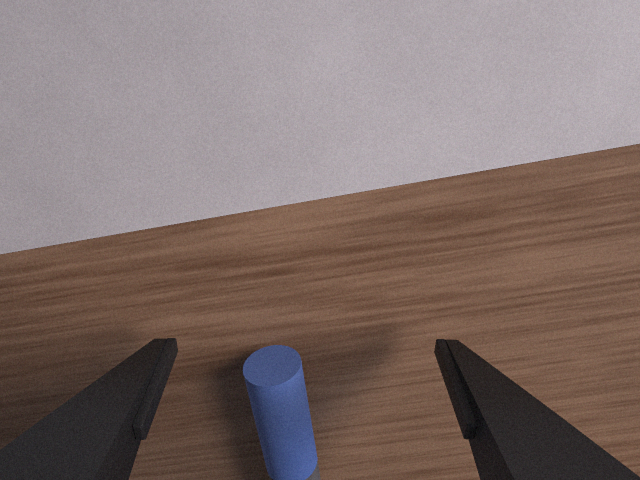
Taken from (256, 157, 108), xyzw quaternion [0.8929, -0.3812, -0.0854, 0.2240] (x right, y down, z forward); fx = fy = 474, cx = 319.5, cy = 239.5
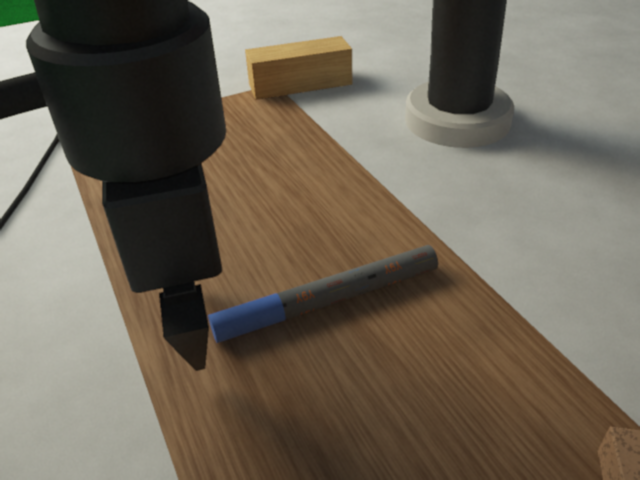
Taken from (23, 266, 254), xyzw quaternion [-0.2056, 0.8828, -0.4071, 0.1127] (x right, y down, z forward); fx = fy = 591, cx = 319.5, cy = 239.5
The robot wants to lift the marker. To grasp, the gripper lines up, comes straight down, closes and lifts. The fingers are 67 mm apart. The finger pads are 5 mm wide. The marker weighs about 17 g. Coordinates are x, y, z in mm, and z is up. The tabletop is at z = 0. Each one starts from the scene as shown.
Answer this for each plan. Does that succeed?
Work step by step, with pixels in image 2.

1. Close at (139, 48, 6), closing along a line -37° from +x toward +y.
Open fingertips: (303, 259) and (354, 331)
Their height above the table: 6 mm
Way in: clear.
The fingers overlap it by 10 mm from their tips.
Width at the pads: 15 mm
Once gripped, the pads press on it head-on.
Weight: about 17 g
Center of mass: (327, 291), 0 mm horizontally from the middle of where it's gripped
The pads can hold that.
Answer: Yes

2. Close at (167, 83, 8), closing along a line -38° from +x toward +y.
Open fingertips: (235, 278) and (276, 357)
Their height above the table: 8 mm
Way in: clear.
The fingers overlap it by 8 mm from their tips.
Width at the pads: 15 mm
Once gripped, the pads press on it about 5° from head-on.
Weight: about 17 g
Center of mass: (327, 291), 45 mm horizontally from the middle of where it's gripped
The pads can hold that.
Answer: Yes

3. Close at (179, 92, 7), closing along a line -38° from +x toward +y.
Open fingertips: (210, 284) and (247, 364)
Their height above the table: 7 mm
Way in: clear.
The fingers overlap it by 9 mm from their tips.
Width at the pads: 15 mm
Once gripped, the pads press on it head-on.
Weight: about 17 g
Center of mass: (327, 291), 60 mm horizontally from the middle of where it's gripped
The pads can hold that.
Answer: Yes

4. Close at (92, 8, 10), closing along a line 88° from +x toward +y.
Open fingertips: (404, 305) and (445, 238)
Their height above the table: 10 mm
Way in: clear.
The fingers overlap it by 6 mm from their tips.
They meet a corner or a slope.
That's too steep for friction to hold.
Answer: No

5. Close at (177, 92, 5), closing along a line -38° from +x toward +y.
Open fingertips: (213, 287) and (251, 367)
Their height above the table: 5 mm
Way in: clear.
The fingers overlap it by 11 mm from their tips.
Width at the pads: 15 mm
Once gripped, the pads press on it head-on.
Weight: about 17 g
Center of mass: (327, 291), 59 mm horizontally from the middle of where it's gripped
The pads can hold that.
Answer: Yes

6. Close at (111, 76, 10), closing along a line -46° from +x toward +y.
Open fingertips: (331, 295) and (373, 387)
Their height above the table: 10 mm
Way in: a finger hits the marker at (325, 283).
Answer: No
